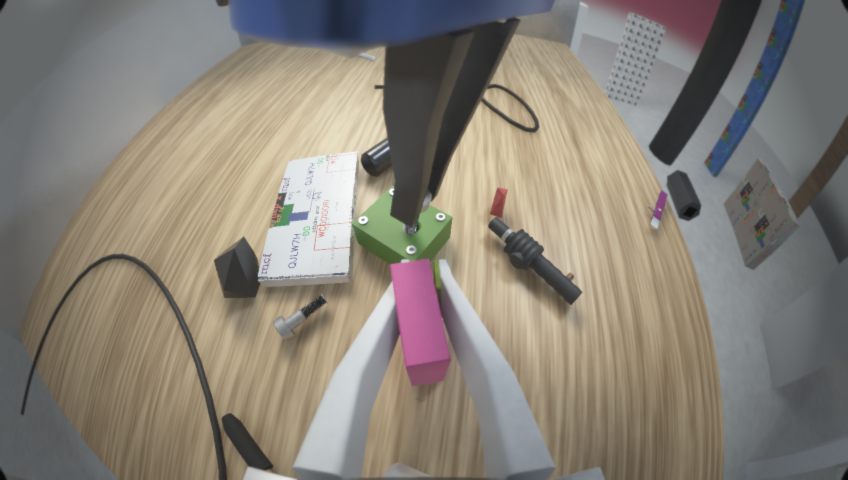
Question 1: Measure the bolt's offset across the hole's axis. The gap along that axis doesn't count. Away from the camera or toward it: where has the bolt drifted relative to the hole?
Toward it
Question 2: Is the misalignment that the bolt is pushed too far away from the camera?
No
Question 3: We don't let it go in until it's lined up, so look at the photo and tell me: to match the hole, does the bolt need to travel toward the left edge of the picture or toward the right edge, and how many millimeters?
Toward the right edge, 2.1 mm
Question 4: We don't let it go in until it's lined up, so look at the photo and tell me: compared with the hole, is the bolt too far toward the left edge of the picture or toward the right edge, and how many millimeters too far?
Toward the left edge, 2.1 mm
